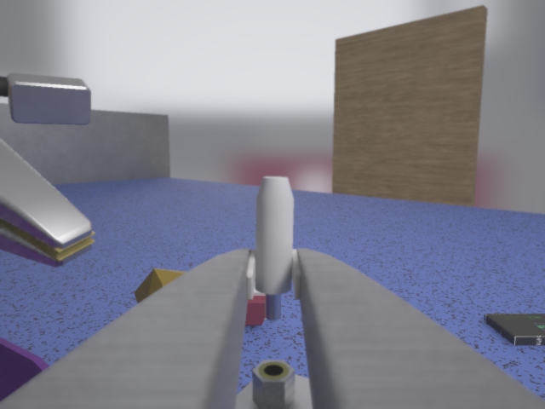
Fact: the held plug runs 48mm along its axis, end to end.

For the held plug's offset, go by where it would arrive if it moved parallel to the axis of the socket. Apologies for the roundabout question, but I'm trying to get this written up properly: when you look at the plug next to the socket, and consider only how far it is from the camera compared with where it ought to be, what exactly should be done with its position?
Move it closer to the camera
